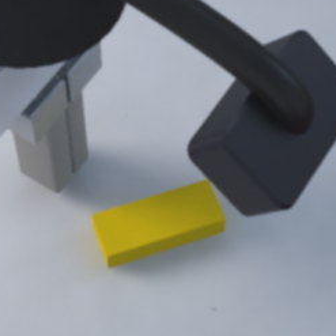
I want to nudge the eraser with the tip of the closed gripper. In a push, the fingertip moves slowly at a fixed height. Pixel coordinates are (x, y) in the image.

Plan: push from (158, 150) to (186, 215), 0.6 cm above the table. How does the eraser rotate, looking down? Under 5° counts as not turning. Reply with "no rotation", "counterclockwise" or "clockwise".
clockwise
